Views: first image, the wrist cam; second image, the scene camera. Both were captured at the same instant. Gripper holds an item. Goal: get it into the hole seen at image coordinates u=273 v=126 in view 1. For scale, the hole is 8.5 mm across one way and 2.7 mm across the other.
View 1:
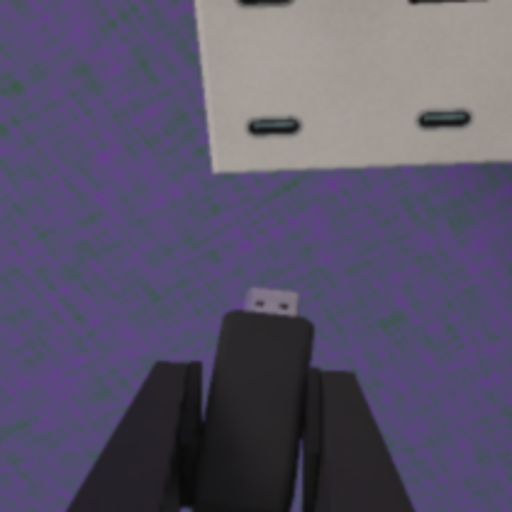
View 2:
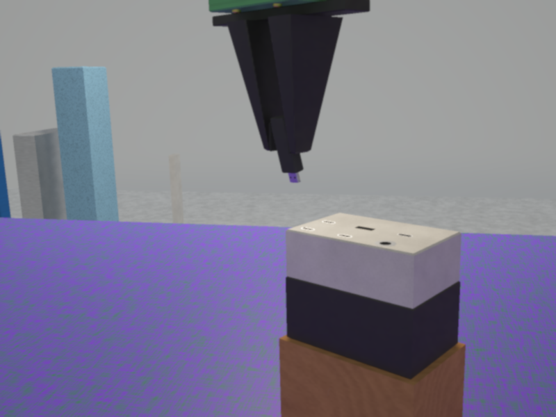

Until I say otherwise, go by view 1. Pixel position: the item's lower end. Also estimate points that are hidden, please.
(273, 294)
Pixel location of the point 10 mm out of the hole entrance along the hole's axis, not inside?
(272, 156)
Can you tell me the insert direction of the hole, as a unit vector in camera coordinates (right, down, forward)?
[0.03, -0.66, 0.75]
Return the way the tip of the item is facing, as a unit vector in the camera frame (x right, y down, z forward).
[0.12, -0.79, 0.60]
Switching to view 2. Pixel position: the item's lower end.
(295, 182)
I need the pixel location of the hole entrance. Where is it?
(307, 229)
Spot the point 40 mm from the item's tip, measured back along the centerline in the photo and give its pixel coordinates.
(280, 117)
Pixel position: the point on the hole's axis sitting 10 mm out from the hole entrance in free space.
(307, 213)
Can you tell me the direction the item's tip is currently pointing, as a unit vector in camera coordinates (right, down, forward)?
[0.23, 0.93, 0.29]
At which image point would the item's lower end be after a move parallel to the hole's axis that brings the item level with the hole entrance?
(296, 232)
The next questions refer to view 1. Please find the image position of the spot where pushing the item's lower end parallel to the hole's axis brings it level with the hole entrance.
(279, 188)
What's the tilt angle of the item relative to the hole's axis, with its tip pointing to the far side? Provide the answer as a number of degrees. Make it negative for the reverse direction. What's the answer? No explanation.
-11.9
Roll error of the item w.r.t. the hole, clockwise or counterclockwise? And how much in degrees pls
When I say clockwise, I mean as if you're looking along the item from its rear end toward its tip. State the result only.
clockwise, 6.2°
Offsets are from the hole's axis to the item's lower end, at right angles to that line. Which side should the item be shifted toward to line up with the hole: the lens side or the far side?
the lens side
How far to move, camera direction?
11.5 mm toward the camera.
